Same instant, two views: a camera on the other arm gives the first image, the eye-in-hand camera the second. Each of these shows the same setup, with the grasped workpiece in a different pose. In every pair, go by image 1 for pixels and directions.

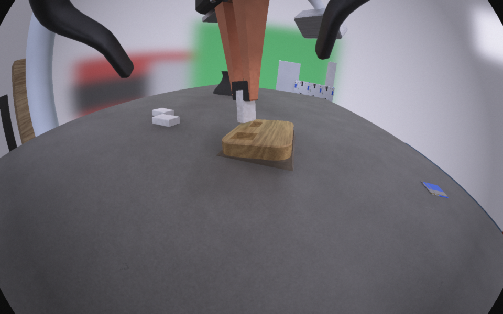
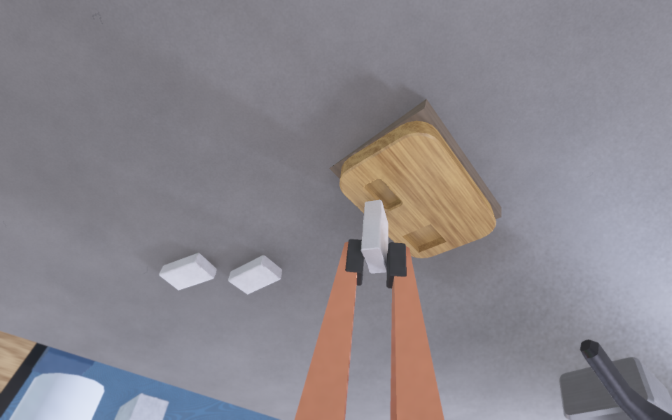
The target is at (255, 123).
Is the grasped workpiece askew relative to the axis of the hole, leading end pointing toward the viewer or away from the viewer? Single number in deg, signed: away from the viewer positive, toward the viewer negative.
0

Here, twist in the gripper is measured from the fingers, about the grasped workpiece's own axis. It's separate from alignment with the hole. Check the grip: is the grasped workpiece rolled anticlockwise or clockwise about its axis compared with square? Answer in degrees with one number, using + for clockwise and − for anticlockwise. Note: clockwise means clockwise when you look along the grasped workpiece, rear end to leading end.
-16
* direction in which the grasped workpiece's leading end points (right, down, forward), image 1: [0.04, 0.91, 0.41]

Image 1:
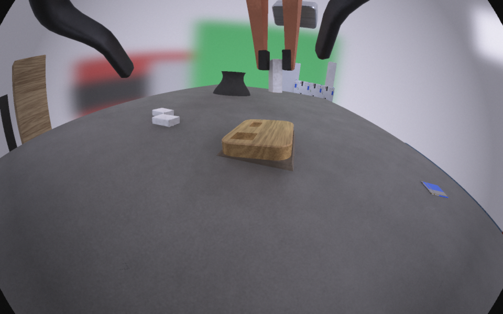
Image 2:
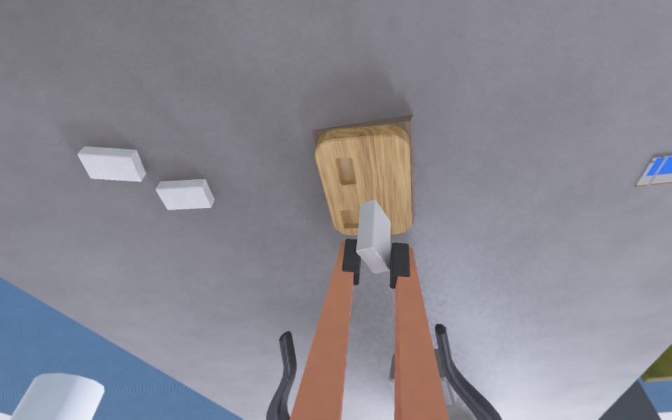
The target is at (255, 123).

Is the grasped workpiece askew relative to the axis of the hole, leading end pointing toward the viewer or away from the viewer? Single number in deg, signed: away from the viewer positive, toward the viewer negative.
0

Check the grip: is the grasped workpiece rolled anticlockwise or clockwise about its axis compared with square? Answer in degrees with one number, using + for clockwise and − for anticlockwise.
-30
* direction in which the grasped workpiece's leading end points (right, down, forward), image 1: [0.01, 0.91, 0.42]

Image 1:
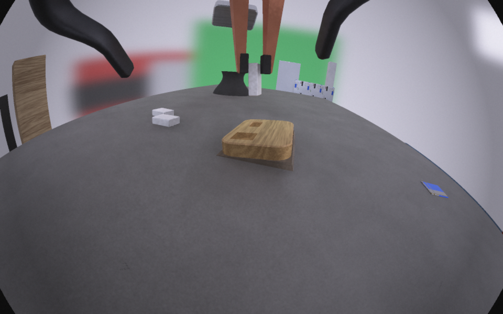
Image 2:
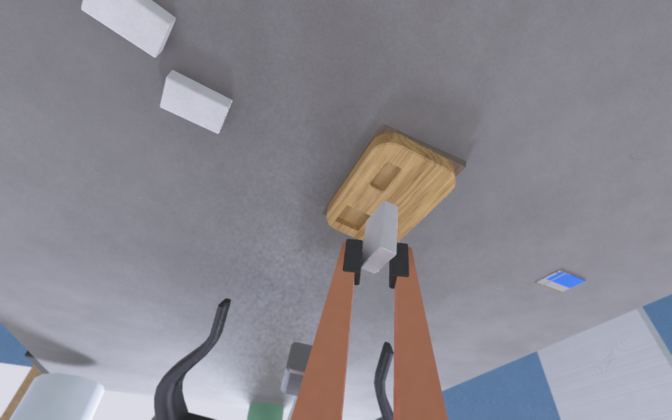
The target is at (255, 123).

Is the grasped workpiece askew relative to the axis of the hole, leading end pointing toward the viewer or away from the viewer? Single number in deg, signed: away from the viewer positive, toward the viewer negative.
0

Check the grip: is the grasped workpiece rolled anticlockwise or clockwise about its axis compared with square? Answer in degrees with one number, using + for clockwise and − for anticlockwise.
27
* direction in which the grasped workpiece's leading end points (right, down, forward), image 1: [0.02, 0.91, 0.41]

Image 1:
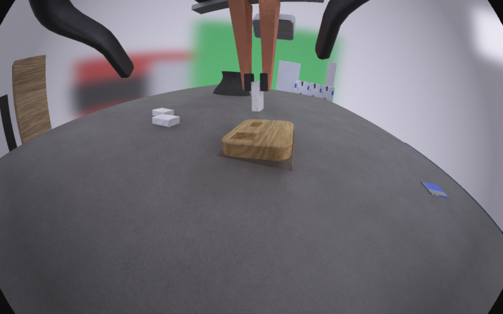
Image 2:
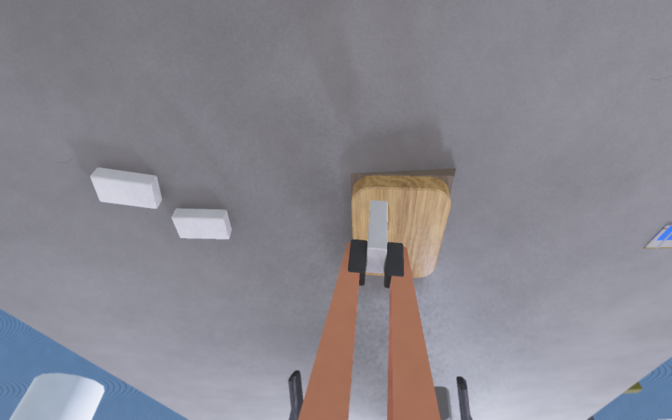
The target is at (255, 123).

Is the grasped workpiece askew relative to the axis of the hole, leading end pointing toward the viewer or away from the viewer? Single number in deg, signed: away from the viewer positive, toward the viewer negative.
1

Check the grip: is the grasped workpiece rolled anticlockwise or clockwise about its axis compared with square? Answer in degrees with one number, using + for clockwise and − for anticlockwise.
0
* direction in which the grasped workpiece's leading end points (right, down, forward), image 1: [0.02, 0.90, 0.43]

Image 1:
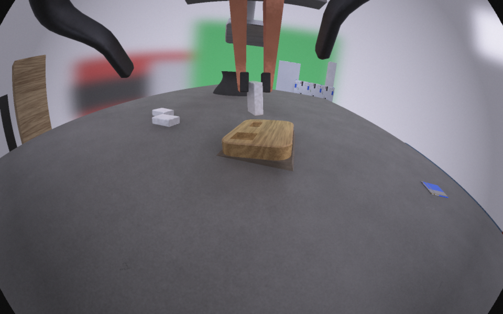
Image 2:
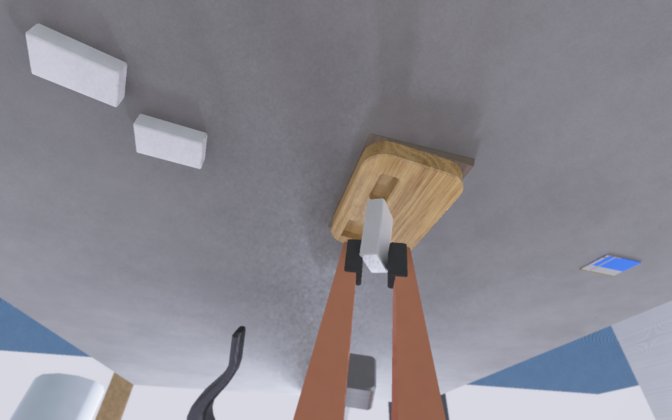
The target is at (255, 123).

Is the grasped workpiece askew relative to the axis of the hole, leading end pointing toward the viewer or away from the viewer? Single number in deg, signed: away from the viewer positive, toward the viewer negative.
6

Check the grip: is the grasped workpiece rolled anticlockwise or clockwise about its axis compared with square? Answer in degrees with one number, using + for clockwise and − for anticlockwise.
-20
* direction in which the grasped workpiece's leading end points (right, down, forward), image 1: [0.04, 0.86, 0.51]
